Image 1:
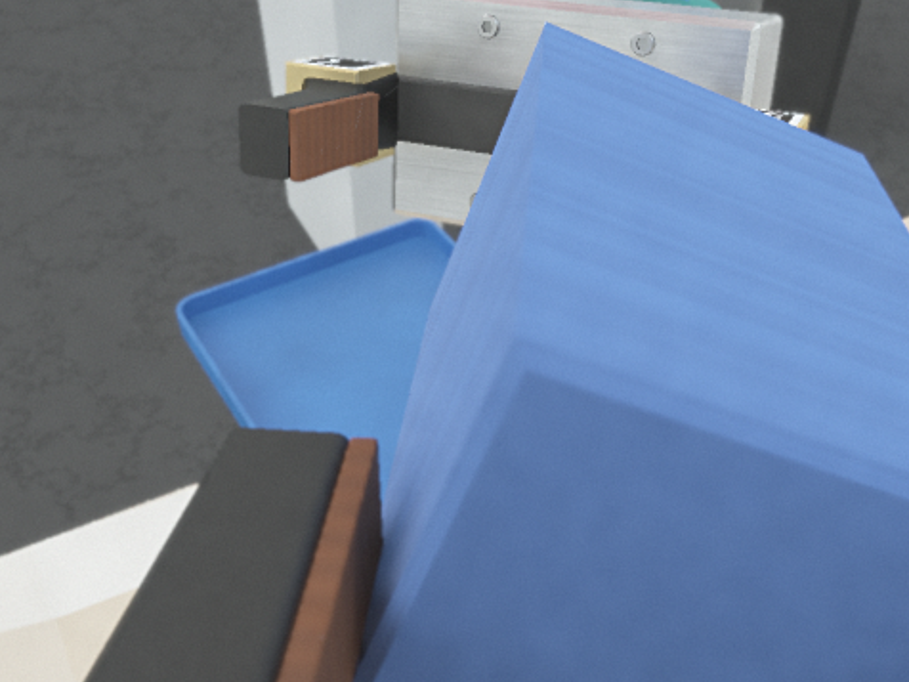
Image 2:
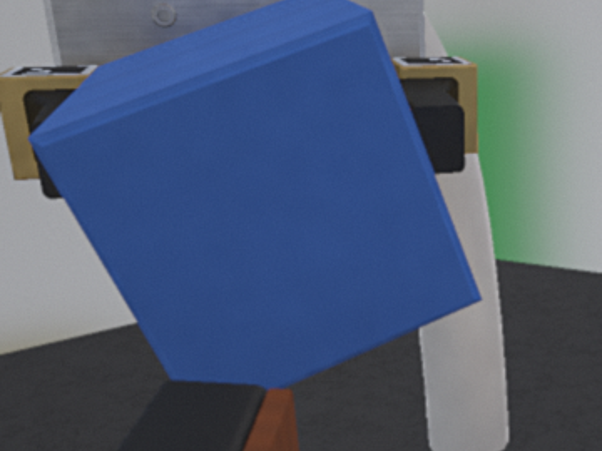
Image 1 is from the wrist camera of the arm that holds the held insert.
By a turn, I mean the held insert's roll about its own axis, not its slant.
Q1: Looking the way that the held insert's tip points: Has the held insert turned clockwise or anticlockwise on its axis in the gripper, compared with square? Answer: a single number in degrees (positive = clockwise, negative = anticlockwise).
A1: 19
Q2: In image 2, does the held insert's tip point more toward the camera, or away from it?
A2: Toward
